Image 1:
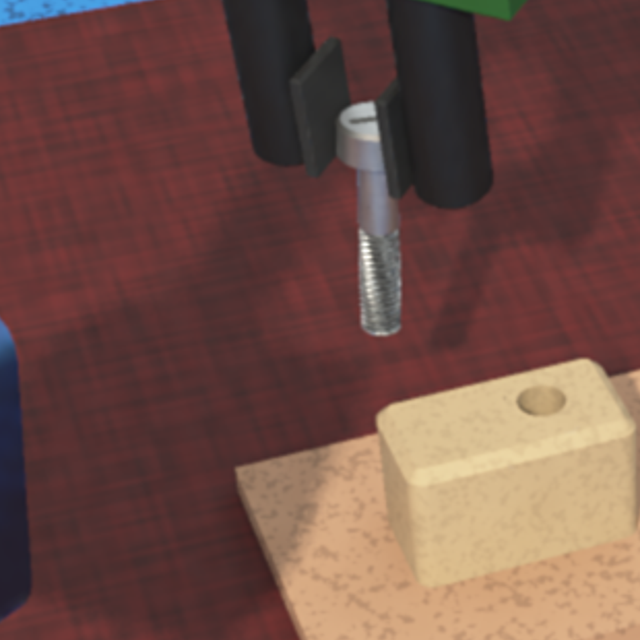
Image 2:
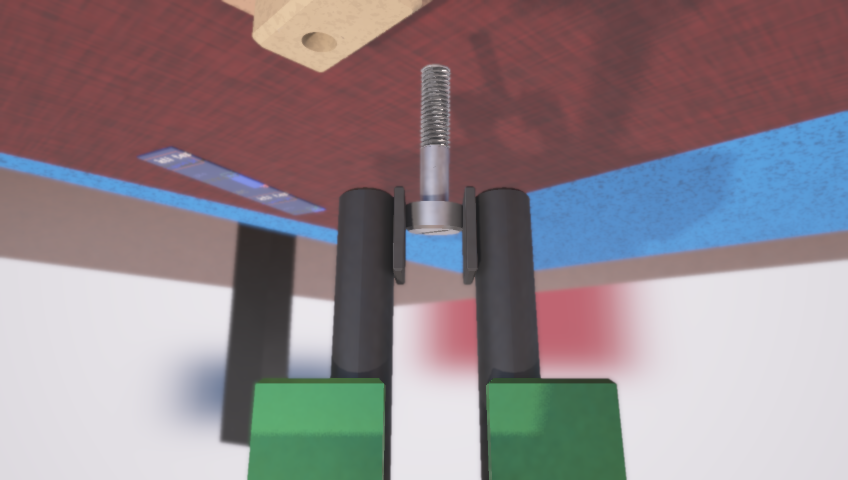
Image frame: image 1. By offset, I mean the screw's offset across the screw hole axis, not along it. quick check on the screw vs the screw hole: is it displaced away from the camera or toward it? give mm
away from the camera, 10 mm

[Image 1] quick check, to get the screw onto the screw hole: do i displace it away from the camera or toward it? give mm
toward the camera, 10 mm

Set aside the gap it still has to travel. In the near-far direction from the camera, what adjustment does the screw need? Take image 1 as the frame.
Move it nearer the camera.

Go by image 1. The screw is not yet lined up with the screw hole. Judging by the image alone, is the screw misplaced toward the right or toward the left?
Toward the left

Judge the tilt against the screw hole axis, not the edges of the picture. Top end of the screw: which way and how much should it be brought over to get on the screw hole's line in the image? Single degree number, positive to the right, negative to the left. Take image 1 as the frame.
-4°

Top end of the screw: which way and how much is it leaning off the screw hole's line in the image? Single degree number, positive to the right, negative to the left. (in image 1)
4°

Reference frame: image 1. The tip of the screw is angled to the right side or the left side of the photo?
It is angled to the left side.

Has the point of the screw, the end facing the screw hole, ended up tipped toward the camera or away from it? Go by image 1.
Toward the camera

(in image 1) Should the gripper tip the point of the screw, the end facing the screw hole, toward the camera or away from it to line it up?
Away from it
